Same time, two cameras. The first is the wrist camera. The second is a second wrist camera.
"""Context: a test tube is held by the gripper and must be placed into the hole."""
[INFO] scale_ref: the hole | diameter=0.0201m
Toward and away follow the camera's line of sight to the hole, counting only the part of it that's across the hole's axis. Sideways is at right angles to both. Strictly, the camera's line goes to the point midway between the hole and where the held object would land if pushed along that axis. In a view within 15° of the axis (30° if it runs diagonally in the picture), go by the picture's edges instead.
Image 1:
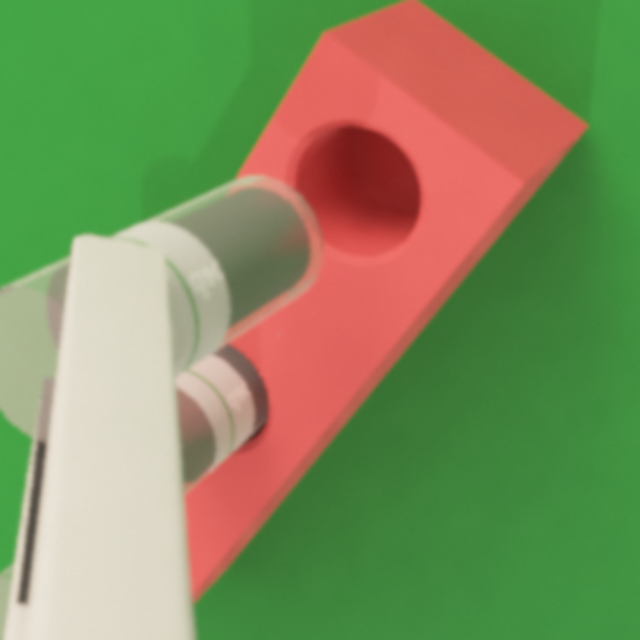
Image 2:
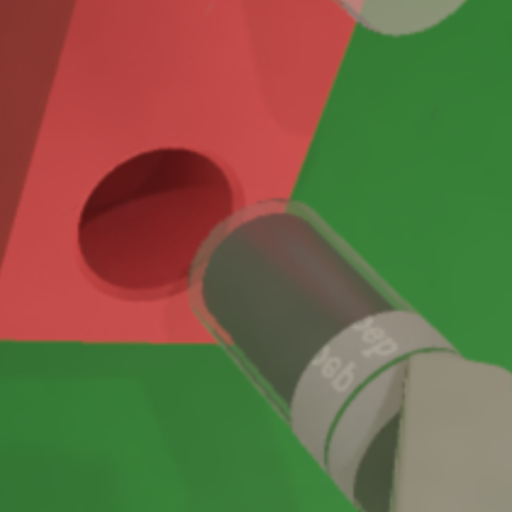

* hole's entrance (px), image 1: x=353, y=194
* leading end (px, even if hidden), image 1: x=268, y=237
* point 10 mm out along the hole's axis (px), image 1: x=322, y=214
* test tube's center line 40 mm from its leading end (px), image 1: x=83, y=340
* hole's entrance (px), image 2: x=161, y=225
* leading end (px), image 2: x=255, y=263
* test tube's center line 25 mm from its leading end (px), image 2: x=372, y=389
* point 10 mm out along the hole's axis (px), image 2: x=195, y=269
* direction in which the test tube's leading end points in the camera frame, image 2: [-0.60, -0.57, 0.56]
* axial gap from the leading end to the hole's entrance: 16 mm
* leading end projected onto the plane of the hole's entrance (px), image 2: x=197, y=193
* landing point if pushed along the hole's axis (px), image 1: x=319, y=204
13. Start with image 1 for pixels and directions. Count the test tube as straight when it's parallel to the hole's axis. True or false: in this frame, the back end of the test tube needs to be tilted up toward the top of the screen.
False
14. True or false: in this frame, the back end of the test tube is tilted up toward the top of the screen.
True
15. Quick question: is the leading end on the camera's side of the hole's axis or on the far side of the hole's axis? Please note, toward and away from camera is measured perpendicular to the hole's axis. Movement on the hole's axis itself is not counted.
far side
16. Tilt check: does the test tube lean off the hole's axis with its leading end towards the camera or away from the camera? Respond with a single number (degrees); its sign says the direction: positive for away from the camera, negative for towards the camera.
-1
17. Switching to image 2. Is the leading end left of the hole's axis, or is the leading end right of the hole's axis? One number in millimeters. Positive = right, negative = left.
6
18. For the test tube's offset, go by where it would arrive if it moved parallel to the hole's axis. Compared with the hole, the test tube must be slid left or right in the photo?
Left
